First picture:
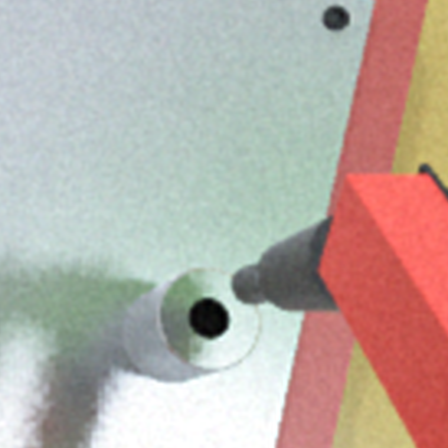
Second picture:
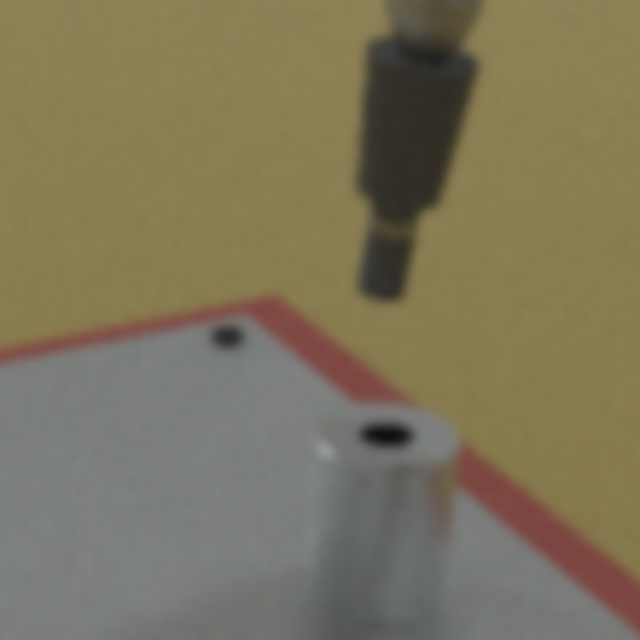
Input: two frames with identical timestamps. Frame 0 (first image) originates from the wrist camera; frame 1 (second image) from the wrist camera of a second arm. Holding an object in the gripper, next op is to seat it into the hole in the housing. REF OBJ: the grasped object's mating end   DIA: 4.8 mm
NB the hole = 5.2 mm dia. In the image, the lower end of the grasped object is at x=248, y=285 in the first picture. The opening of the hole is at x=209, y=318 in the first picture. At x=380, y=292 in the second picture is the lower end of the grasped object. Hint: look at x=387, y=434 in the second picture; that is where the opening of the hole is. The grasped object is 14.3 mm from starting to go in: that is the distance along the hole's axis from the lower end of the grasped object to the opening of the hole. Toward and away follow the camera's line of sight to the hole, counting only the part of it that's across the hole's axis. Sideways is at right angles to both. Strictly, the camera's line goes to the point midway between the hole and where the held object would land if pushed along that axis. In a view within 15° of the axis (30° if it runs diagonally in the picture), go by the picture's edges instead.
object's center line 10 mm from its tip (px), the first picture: x=290, y=276
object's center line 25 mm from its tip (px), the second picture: x=425, y=41
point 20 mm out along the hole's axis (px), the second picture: x=397, y=242
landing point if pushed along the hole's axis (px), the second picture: x=373, y=428
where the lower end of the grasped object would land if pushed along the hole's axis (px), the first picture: x=208, y=305

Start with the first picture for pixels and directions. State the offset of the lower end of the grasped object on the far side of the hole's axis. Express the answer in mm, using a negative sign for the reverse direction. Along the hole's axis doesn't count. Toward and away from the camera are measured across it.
0.8

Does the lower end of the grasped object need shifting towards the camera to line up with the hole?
yes

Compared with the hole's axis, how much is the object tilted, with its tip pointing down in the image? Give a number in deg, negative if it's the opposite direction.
-6
